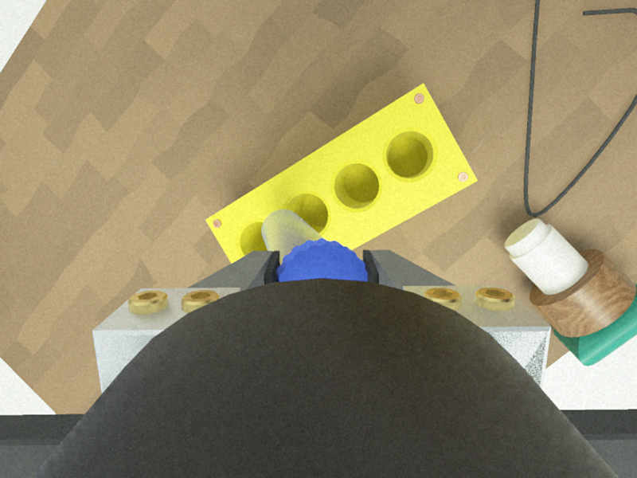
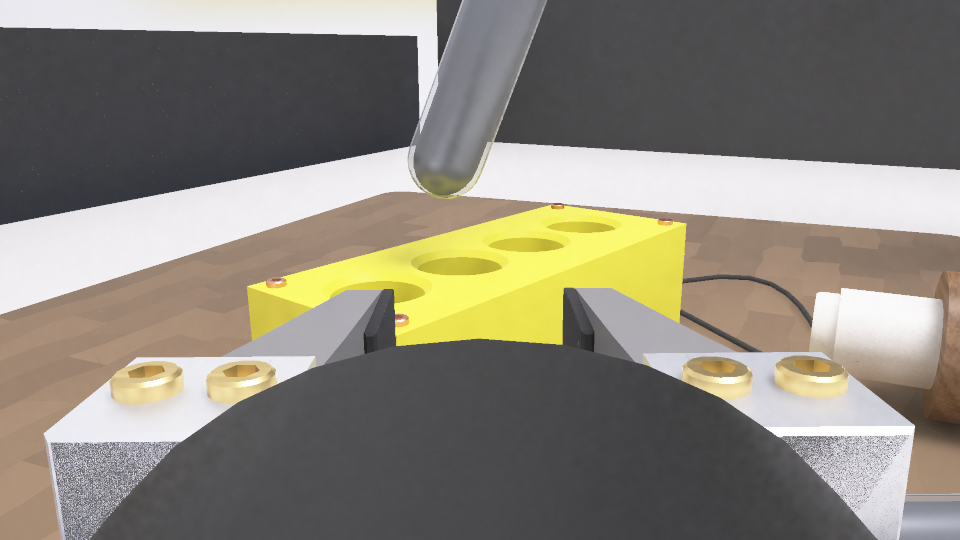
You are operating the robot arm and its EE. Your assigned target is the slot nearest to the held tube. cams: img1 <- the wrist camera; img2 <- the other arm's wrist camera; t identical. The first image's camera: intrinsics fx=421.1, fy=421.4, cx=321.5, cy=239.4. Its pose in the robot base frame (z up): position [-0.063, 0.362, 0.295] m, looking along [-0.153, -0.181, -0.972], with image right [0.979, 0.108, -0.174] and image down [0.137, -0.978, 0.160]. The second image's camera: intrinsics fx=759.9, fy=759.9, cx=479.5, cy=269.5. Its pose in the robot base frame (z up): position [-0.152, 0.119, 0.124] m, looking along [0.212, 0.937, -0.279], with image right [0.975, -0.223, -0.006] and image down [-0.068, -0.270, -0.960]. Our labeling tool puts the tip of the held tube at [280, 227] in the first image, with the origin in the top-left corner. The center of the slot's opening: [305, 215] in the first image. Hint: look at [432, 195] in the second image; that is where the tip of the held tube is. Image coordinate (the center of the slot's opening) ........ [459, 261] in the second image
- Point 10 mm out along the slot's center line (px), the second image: [459, 228]
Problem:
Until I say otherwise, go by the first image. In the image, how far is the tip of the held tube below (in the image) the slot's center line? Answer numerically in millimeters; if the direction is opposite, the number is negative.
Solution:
3.9
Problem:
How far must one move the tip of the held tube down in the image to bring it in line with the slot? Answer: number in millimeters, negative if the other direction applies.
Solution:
-3.9
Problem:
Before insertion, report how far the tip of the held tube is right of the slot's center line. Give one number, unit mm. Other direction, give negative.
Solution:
-8.9
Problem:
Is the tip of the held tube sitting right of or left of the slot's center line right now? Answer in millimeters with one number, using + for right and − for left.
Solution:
-8.9
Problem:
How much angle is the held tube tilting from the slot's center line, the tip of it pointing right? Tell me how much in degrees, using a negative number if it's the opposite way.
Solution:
-22
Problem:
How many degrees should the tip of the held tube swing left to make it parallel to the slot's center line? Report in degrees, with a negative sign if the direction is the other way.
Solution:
-22
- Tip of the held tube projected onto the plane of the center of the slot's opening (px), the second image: [434, 268]
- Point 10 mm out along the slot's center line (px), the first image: [302, 217]
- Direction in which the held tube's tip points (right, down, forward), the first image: [-0.21, -0.19, 0.96]
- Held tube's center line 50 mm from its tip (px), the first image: [294, 246]
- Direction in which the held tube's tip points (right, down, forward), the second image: [-0.36, 0.92, 0.17]
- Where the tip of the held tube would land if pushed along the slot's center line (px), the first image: [290, 222]
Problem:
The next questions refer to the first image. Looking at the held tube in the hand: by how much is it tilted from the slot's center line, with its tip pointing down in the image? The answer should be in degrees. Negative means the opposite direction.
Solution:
-2
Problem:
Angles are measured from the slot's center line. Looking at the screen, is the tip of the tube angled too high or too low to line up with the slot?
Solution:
Too high
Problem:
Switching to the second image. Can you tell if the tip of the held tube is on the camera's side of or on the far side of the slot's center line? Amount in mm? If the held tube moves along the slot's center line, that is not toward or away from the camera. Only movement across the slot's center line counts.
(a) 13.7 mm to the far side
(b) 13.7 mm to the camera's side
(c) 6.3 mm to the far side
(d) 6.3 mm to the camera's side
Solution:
d
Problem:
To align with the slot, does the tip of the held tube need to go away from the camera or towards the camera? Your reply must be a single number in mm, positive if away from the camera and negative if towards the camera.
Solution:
6.3
